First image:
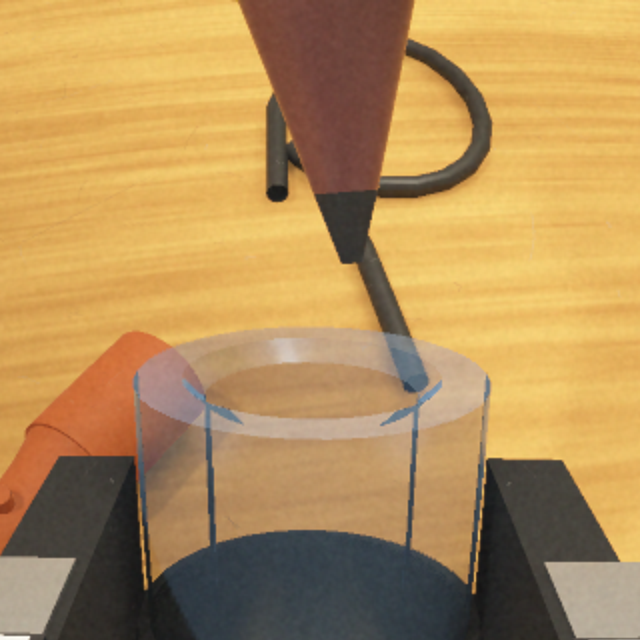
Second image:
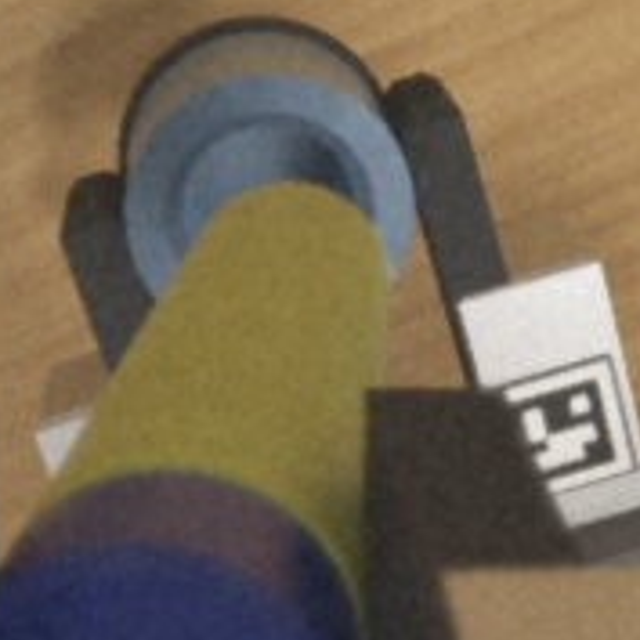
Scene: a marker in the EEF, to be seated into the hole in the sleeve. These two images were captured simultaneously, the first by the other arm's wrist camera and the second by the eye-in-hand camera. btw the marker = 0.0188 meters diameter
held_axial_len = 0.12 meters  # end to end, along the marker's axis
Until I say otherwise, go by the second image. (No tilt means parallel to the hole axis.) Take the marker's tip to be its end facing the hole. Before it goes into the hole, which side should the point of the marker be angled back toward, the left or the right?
It should be angled back toward the left.
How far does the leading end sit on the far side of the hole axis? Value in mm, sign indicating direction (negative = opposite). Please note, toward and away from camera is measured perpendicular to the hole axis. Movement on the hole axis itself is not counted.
-0.6
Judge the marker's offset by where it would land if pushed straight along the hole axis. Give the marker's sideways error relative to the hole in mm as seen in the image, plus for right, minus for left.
+3.3 mm
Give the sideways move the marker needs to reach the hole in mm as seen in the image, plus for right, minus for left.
-3.3 mm
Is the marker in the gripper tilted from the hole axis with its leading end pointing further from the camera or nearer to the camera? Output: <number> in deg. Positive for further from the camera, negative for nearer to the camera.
8
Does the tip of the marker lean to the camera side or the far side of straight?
It leans to the far side, by 8°.
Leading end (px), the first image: (351, 262)
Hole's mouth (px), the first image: (312, 373)
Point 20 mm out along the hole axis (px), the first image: (314, 153)
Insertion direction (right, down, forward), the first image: [-0.01, 0.89, 0.46]
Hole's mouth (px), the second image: (270, 214)
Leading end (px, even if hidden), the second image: (305, 230)
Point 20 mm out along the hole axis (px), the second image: (281, 270)
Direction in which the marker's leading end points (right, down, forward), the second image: [0.09, -0.36, 0.93]
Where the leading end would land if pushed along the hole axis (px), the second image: (298, 203)
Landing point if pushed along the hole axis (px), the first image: (349, 373)
